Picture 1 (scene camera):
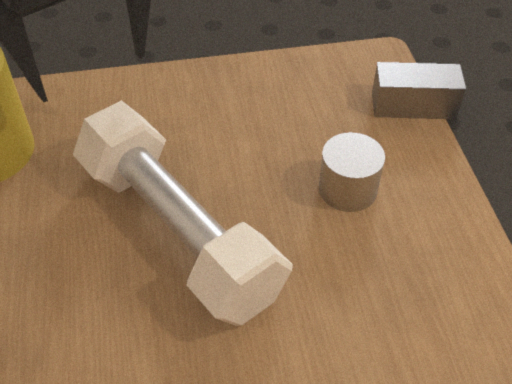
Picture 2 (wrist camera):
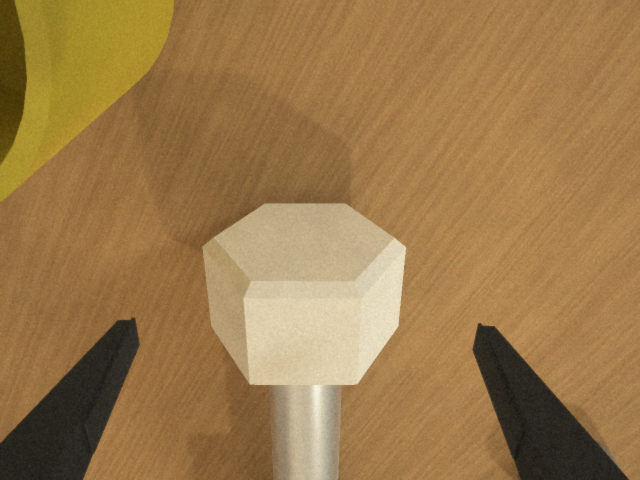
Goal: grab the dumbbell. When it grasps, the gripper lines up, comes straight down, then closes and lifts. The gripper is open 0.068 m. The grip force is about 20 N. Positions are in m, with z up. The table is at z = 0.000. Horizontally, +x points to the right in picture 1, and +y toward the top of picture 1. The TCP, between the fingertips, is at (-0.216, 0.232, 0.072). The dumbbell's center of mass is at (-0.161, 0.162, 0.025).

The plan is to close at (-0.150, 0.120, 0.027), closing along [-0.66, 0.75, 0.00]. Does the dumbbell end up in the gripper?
No.
